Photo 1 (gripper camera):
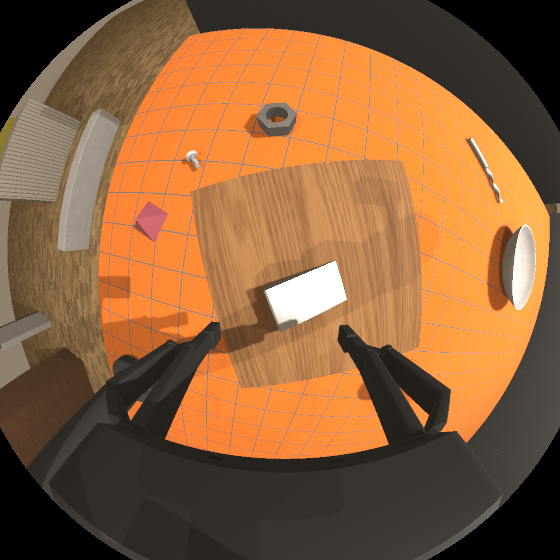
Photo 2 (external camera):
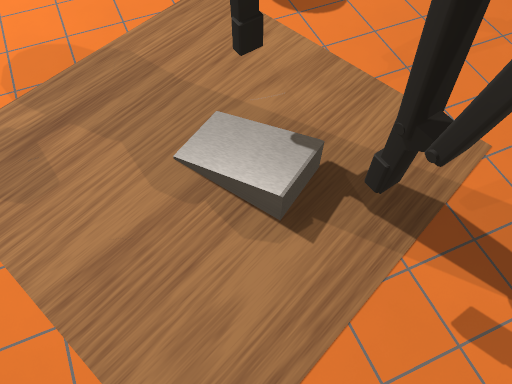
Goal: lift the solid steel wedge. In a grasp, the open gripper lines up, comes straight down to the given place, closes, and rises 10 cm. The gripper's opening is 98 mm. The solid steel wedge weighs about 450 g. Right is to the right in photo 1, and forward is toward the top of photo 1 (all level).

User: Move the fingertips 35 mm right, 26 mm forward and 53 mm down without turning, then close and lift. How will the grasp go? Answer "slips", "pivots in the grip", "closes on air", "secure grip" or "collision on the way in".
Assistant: collision on the way in
